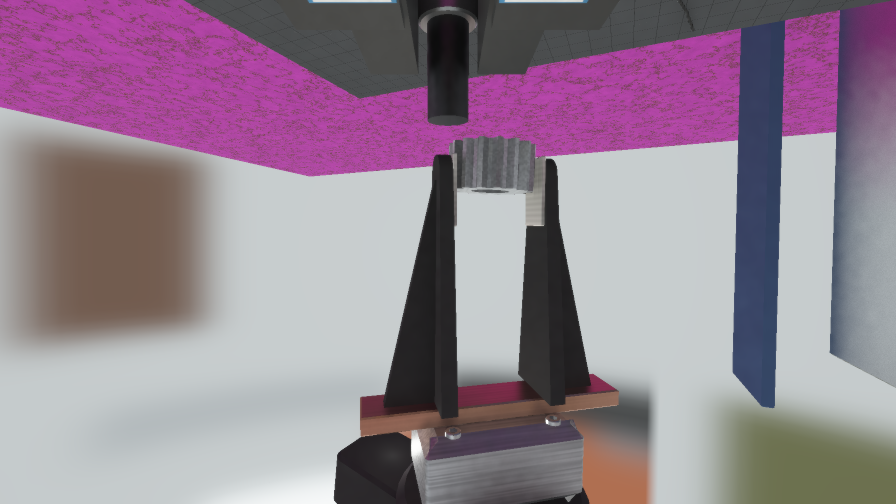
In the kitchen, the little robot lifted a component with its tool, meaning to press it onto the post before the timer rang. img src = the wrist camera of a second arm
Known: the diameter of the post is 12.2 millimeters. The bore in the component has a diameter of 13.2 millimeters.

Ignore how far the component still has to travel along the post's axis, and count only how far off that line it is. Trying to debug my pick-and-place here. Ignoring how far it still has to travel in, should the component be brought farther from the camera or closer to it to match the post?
Closer
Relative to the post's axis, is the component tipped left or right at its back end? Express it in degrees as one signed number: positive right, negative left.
-2
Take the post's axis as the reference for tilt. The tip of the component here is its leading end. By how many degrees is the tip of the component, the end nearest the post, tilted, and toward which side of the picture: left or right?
2° to the right
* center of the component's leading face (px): (492, 145)
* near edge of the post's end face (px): (446, 115)
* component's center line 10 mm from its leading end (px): (490, 175)
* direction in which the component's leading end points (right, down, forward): [0.04, -1.00, -0.08]
